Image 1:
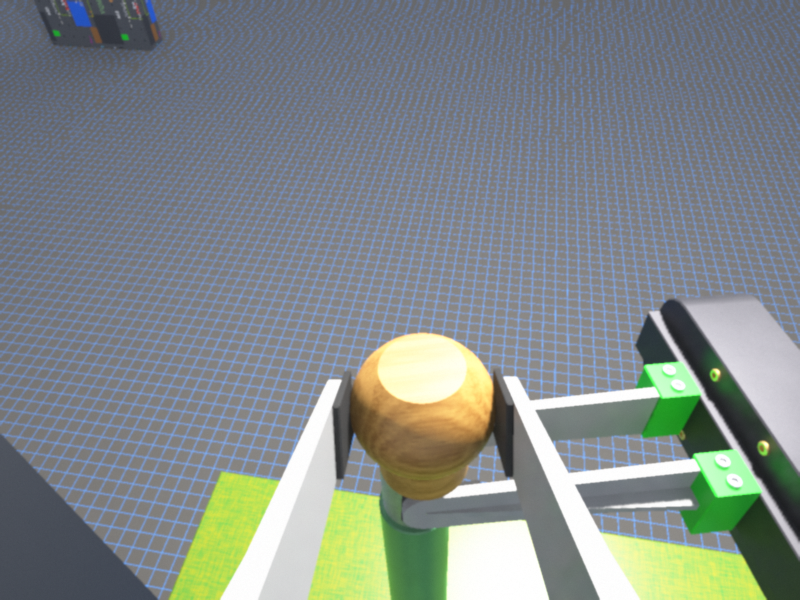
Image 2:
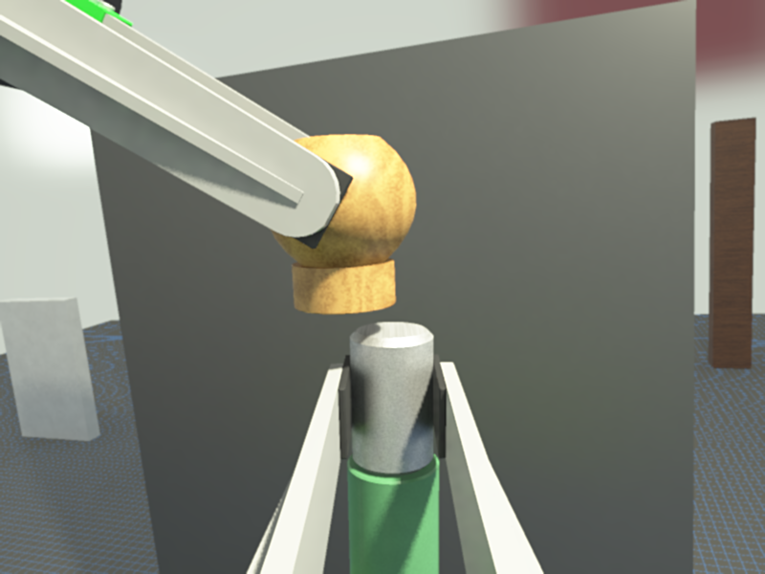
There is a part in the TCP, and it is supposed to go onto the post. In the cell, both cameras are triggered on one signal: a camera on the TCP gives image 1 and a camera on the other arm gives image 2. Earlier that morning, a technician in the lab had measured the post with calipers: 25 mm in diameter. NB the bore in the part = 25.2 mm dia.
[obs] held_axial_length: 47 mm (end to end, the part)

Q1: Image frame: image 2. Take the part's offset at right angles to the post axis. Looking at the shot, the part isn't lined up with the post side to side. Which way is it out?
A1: Left

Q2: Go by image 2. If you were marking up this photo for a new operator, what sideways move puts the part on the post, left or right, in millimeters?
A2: Right, 14 mm

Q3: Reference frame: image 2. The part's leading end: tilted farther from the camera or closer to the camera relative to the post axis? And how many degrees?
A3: 0°

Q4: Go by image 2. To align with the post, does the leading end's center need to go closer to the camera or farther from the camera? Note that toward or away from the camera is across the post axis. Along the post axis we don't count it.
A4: Farther

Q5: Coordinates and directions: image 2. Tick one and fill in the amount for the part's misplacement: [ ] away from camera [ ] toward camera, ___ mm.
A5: Toward camera, 2 mm

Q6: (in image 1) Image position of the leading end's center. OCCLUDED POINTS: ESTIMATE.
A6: [423, 459]

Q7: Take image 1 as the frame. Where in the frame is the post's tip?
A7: [411, 440]

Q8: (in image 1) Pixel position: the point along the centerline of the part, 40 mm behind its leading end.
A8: [422, 383]

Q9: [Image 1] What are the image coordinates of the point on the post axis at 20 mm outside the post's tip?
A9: [410, 405]

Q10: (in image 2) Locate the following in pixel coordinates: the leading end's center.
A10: [345, 304]

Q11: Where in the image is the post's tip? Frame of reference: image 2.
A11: [391, 329]

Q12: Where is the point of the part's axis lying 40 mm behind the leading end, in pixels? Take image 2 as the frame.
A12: [338, 165]

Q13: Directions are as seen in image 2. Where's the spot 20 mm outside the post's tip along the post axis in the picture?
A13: [390, 263]

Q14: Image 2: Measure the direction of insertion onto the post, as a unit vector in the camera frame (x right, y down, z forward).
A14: [0.01, 0.99, 0.16]

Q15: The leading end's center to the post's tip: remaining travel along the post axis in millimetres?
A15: 8 mm

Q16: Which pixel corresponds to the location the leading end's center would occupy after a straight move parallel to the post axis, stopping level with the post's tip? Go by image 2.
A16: [345, 332]

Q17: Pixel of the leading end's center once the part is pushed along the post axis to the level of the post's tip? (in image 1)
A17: [423, 473]

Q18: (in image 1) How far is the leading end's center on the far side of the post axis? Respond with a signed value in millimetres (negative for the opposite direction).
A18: -13

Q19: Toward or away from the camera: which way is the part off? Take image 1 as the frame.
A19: Toward the camera

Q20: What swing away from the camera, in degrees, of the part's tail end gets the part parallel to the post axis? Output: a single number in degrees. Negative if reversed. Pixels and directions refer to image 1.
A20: +1

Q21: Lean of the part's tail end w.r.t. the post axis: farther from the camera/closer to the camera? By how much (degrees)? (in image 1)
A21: Closer, 1°
